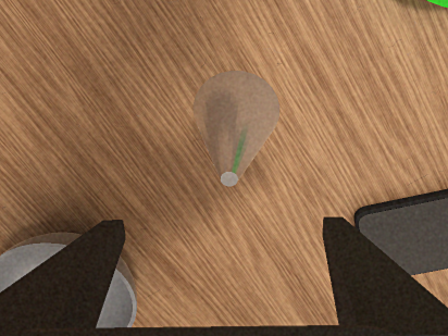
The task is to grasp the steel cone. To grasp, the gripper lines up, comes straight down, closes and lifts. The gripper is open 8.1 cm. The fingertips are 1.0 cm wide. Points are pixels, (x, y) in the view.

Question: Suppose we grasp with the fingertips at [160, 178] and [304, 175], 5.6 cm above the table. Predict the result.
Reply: It slips out as the fingers close.
